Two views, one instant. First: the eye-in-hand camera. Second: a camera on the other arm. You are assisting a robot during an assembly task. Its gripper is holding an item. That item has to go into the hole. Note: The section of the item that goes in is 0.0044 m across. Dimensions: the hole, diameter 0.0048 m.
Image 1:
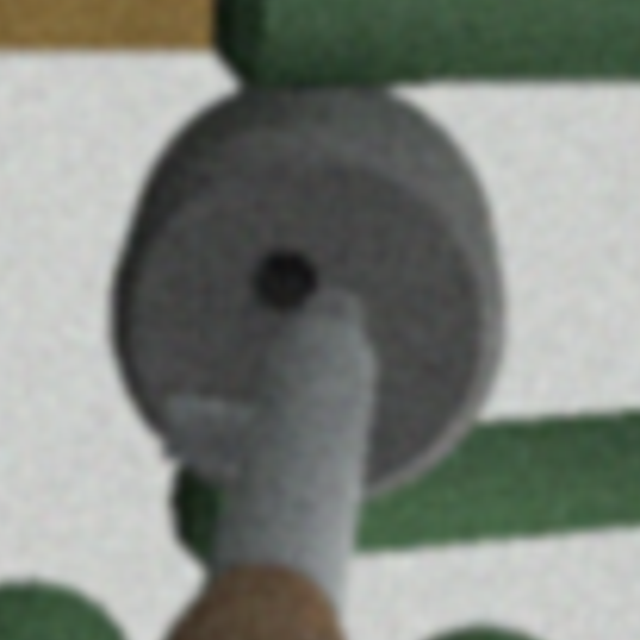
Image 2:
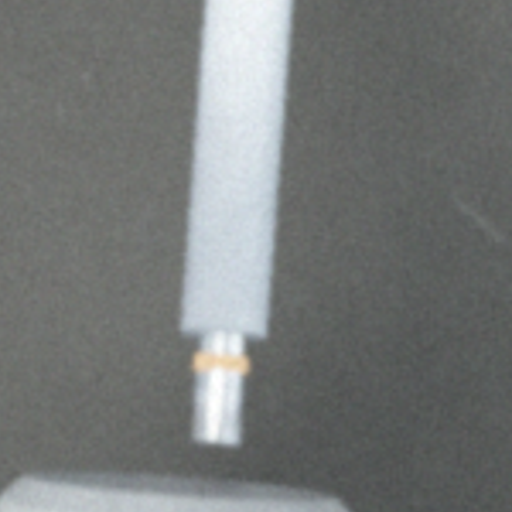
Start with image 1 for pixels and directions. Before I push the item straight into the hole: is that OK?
Not yet. Swing the item's rear end 4° right, pivoting on its tip. Move the item 3.6 mm left and 1.0 mm towards the camera. Then slide it straight in.
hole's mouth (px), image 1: (284, 281)
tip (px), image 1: (332, 317)
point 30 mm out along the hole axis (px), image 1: (264, 466)
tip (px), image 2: (214, 444)
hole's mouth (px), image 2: (221, 486)
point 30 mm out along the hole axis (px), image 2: (248, 136)
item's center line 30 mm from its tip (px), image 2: (242, 91)
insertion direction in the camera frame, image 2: [-0.07, 0.98, -0.17]
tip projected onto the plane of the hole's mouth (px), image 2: (211, 488)
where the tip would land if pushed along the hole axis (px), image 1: (333, 299)
